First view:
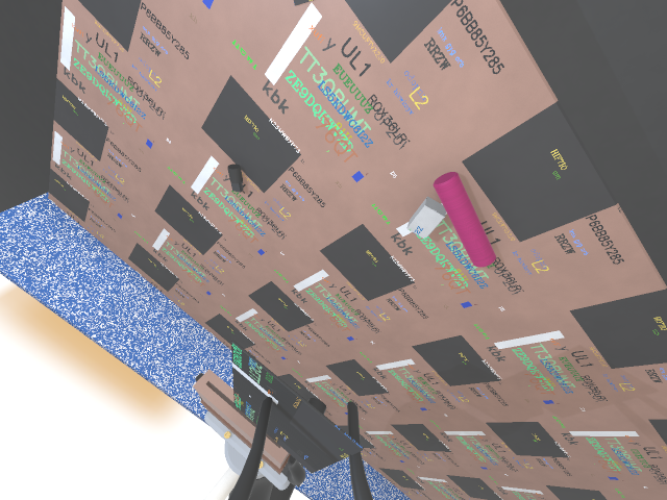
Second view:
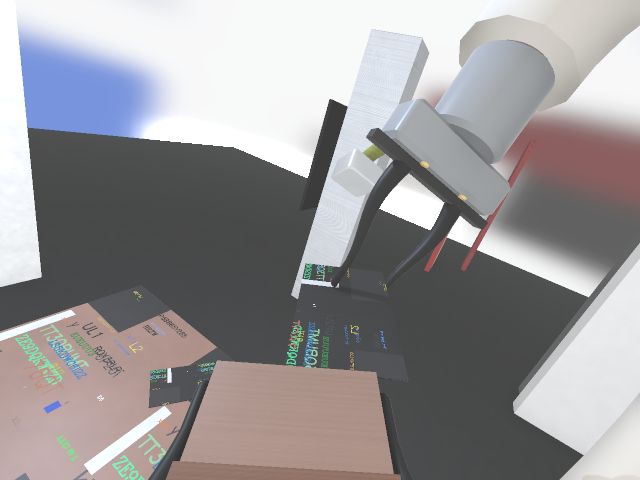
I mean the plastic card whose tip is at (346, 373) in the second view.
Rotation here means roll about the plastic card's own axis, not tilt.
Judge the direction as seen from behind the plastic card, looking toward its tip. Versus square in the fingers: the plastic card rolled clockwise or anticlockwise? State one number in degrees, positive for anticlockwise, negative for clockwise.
-32

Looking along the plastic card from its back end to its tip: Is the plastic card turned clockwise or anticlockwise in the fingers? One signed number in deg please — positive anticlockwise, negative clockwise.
-32
